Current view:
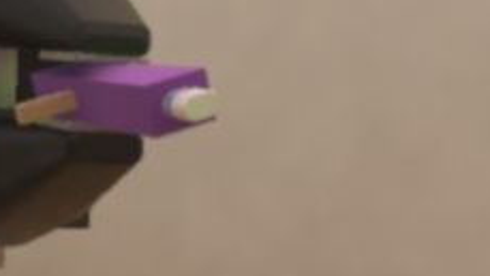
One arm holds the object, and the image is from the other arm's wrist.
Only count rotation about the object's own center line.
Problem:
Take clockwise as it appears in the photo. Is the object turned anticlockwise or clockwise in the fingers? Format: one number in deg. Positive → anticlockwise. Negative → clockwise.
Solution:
+18

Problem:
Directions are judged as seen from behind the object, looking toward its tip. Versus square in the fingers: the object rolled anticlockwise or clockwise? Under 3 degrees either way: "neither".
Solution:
clockwise
